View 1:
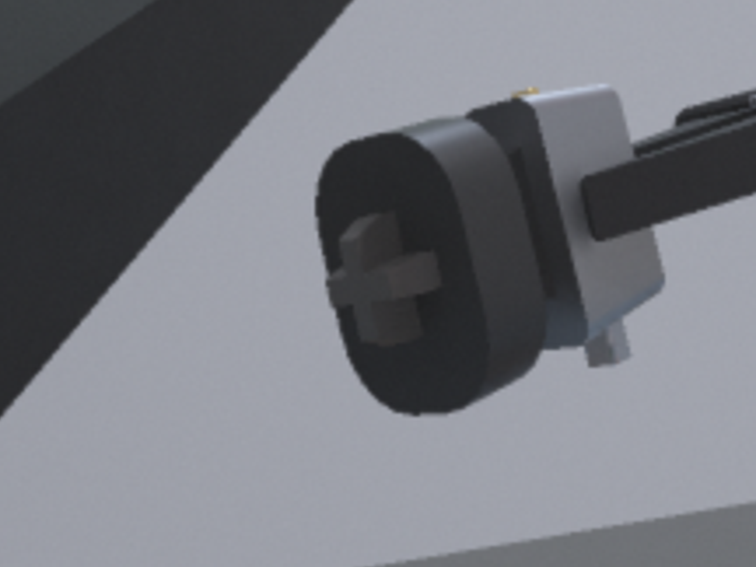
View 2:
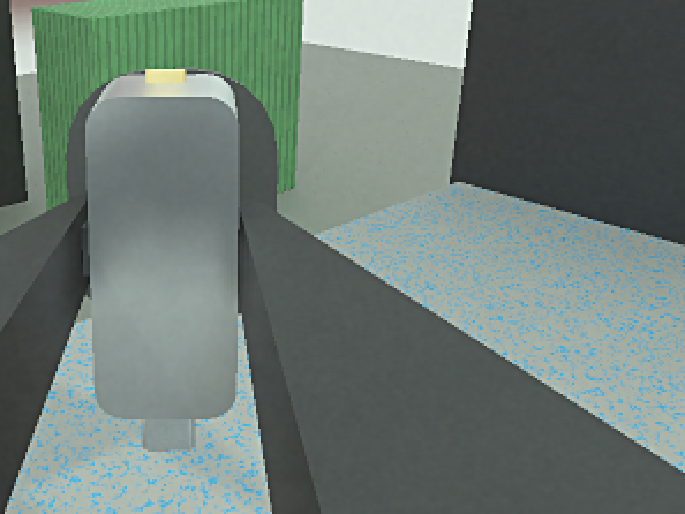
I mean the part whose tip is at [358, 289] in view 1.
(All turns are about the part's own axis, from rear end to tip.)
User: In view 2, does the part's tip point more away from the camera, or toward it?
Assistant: Away
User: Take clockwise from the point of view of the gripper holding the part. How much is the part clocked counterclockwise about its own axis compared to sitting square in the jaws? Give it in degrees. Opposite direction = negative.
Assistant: 0
